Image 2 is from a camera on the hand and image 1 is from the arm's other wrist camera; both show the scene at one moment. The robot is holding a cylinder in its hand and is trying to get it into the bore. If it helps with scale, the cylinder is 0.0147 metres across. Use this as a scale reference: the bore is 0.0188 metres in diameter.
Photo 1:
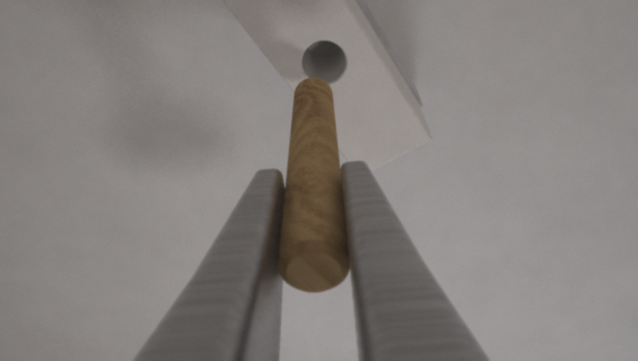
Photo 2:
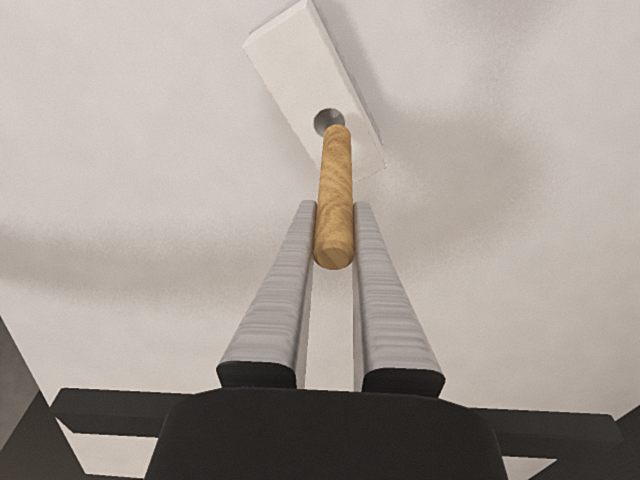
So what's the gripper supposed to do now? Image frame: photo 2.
Tilt the cylinder's back end 2° right and 2° to the near side, pivoting on its tip. Shift the cylinder 4.2 mm left and 2.8 mm to the far side. Then slide it straight in.
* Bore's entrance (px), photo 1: (323, 63)
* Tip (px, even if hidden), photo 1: (313, 94)
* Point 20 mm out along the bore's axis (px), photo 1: (323, 81)
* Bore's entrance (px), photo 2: (329, 124)
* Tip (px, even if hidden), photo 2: (337, 135)
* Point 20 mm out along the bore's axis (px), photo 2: (329, 138)
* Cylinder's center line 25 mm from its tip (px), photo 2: (336, 159)
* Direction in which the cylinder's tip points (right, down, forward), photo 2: [0.05, -0.66, 0.75]
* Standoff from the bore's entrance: 24.0 mm
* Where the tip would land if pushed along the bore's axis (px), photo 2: (336, 119)
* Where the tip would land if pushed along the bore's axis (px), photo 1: (315, 70)
